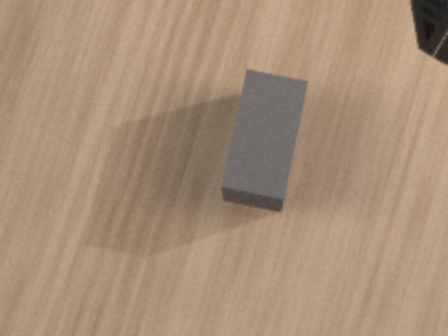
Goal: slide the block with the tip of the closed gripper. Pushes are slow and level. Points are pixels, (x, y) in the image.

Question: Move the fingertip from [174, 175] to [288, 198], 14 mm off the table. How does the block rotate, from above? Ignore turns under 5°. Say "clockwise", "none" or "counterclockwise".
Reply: counterclockwise
